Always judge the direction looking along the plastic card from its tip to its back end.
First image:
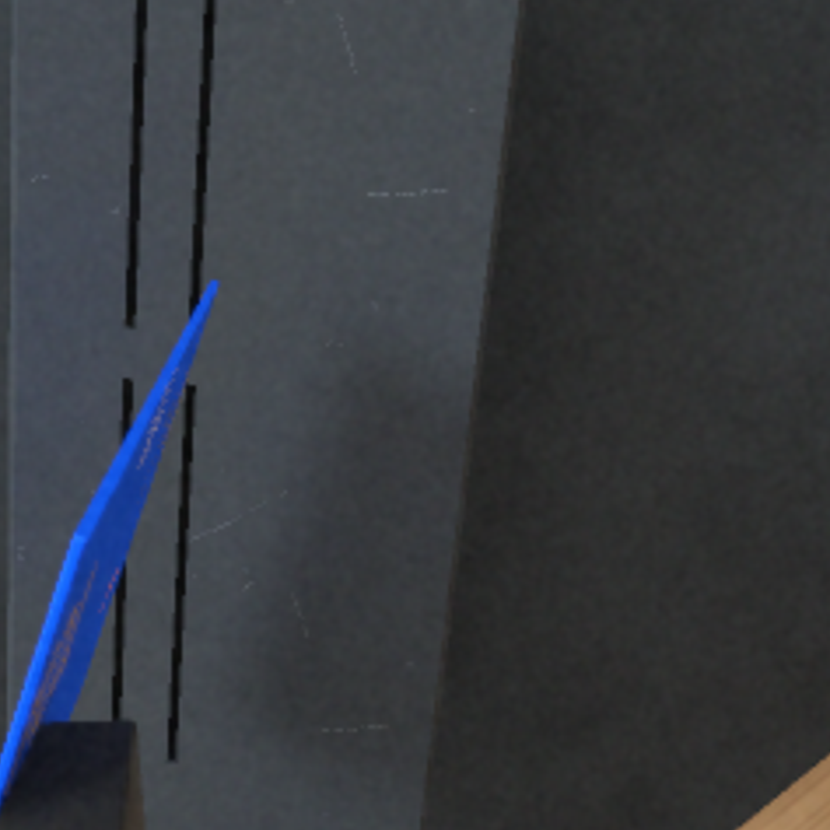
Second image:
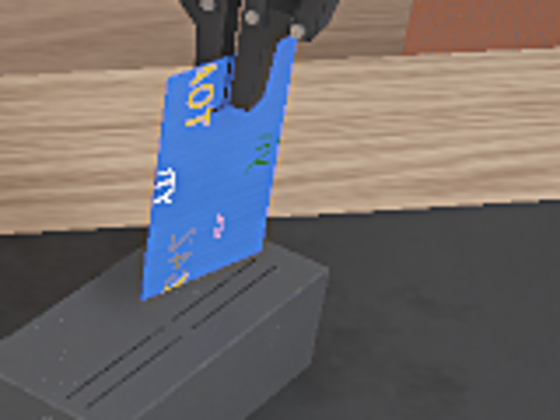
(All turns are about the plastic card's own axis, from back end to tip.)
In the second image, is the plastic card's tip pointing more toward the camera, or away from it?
away
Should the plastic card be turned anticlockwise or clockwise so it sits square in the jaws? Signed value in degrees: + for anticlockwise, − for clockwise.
-22
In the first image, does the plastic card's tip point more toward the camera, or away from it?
away
